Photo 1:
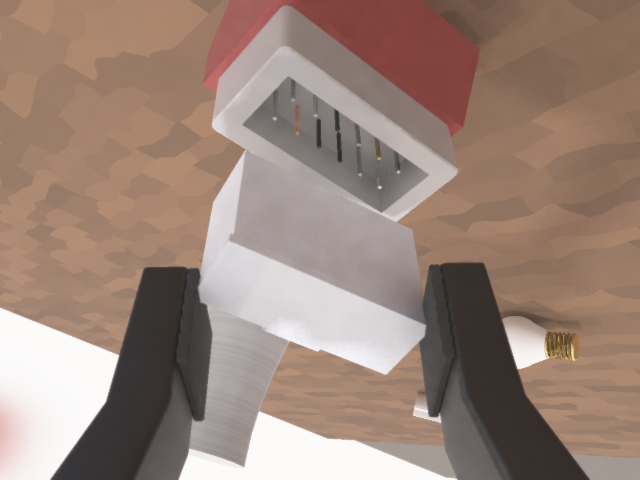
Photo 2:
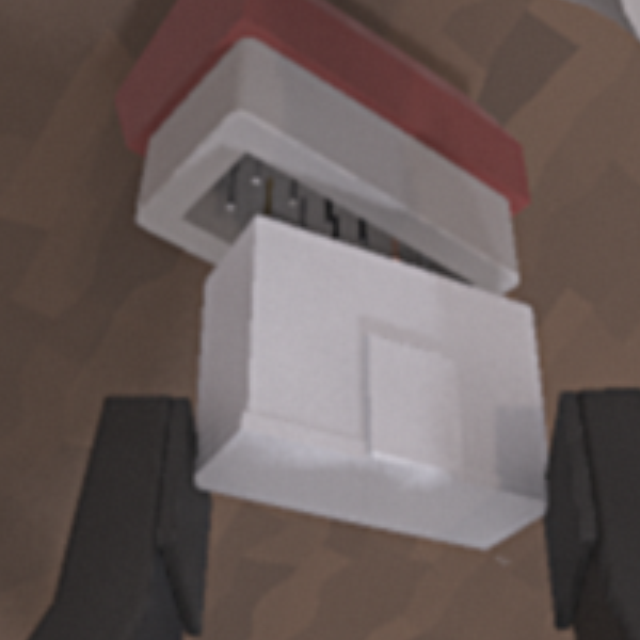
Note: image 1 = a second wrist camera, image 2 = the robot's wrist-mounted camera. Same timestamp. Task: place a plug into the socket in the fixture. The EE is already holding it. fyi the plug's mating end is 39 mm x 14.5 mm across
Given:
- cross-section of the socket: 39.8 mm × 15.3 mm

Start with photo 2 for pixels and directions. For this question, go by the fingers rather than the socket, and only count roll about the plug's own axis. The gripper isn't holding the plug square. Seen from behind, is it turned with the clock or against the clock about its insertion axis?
It's turned with the clock.
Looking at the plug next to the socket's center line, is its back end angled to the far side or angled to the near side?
Far side
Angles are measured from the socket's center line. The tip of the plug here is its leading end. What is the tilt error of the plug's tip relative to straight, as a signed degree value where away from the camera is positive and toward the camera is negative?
-6.5°
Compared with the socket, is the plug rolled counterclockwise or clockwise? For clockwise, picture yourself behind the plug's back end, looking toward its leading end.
Counterclockwise
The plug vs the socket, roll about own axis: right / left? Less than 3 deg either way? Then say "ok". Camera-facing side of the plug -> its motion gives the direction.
Left
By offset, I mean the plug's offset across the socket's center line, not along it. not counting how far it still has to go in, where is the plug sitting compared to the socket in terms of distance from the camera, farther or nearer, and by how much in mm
nearer, 6.4 mm
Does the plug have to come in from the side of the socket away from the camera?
No
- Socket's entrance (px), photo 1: (339, 150)
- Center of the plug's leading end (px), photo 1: (314, 215)
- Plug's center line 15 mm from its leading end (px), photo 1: (314, 263)
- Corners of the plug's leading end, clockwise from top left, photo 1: (245, 149), (412, 228), (374, 272), (213, 201)
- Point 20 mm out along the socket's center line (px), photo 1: (342, 216)
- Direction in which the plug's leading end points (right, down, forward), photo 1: [0.00, -0.64, 0.77]
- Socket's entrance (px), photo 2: (332, 251)
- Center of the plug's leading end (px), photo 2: (372, 292)
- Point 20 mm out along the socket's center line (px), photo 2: (330, 366)
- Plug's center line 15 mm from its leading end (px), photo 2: (374, 395)
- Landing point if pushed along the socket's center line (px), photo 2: (370, 218)
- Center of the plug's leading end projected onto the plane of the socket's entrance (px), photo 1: (314, 173)
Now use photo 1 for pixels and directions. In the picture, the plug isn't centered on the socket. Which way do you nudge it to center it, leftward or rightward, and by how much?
Rightward, 5.5 mm
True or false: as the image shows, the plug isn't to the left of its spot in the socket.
False
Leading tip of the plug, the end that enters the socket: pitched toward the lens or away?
Away
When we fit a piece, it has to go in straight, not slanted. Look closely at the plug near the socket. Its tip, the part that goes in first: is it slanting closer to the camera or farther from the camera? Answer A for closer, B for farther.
B
